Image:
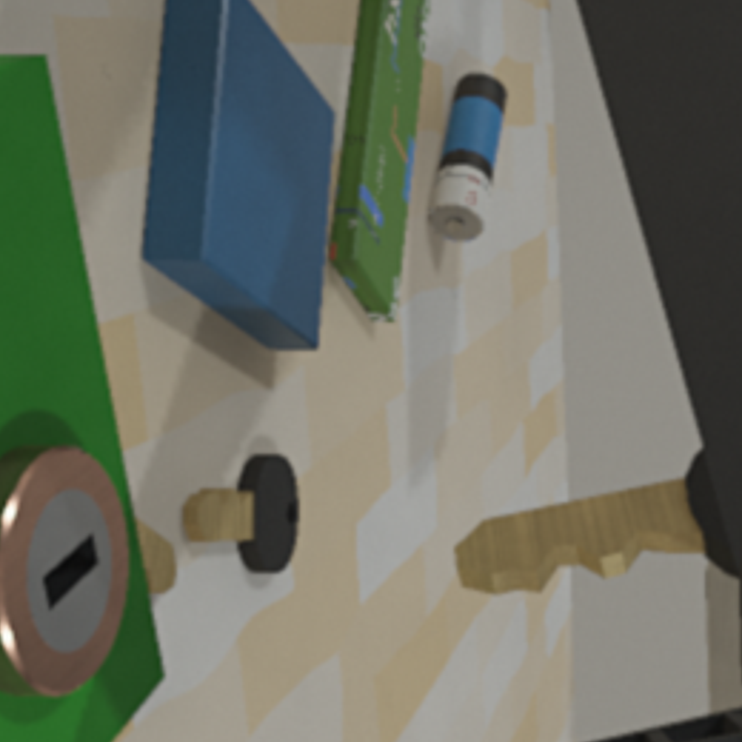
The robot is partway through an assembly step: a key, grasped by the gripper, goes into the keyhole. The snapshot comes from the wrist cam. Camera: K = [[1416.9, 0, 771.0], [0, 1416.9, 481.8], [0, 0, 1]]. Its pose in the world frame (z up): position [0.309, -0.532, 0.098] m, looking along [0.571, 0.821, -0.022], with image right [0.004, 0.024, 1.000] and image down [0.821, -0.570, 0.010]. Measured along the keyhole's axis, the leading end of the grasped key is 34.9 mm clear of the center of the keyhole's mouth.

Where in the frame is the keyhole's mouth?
[71, 570]
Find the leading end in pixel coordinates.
[457, 567]
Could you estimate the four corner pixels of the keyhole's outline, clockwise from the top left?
[41, 577], [92, 531], [98, 563], [48, 611]
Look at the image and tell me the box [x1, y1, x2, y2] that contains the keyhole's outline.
[41, 531, 98, 611]
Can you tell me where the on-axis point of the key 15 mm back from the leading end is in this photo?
[621, 532]
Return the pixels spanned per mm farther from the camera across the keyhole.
5.7
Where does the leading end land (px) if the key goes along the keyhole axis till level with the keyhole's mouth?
[76, 563]
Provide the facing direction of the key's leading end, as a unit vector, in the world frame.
[0.09, -0.25, -0.96]
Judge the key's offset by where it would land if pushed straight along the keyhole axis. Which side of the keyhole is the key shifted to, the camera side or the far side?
The far side, 1 mm.
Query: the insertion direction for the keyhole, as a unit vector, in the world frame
[0.00, 0.00, -1.00]
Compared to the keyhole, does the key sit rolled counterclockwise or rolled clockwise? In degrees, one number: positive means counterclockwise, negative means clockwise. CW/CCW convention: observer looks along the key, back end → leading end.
+16.7
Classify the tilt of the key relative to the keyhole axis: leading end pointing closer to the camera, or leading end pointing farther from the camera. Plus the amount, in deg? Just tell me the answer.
8.3° closer
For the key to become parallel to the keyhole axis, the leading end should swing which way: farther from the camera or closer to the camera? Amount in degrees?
8.3° farther
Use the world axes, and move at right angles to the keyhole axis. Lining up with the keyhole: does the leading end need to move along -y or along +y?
-y
